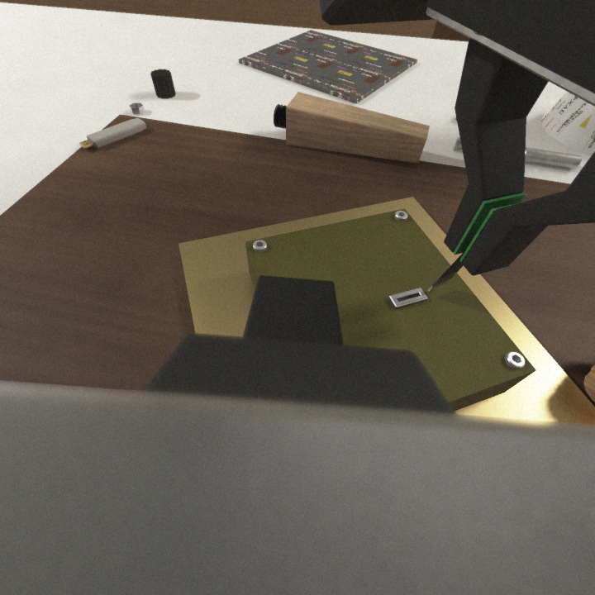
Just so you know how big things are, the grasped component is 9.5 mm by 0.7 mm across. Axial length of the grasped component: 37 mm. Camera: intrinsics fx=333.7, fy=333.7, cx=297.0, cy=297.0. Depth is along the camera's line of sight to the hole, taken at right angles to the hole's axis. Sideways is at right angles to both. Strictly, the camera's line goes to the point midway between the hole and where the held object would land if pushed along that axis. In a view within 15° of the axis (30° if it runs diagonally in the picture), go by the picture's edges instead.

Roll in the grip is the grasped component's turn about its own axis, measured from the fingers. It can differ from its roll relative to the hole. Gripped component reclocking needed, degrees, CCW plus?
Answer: -9°
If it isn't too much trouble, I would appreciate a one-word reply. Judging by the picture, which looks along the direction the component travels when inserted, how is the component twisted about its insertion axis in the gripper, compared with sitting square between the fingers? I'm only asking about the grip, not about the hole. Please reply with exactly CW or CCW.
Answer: CCW
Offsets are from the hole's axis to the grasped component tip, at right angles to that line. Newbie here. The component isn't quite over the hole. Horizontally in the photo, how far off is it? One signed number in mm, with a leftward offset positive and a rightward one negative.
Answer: -7.8 mm
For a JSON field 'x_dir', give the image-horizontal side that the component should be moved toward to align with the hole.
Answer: left
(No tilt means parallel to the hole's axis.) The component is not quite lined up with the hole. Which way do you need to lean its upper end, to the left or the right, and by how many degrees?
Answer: To the left, 8°
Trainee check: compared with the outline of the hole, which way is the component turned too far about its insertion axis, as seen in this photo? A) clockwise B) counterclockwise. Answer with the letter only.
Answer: B
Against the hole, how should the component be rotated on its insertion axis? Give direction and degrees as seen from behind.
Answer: Clockwise 9°
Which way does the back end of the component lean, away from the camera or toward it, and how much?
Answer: Toward the camera, 7 degrees.
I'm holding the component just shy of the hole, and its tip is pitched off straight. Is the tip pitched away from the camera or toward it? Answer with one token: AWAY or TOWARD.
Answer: AWAY
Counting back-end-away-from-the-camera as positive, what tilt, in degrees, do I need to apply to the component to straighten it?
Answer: 7 degrees
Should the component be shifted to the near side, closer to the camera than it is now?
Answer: Yes
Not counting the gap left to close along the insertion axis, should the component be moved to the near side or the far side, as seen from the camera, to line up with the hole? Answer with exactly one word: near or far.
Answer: near
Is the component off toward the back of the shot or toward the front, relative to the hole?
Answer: Toward the back
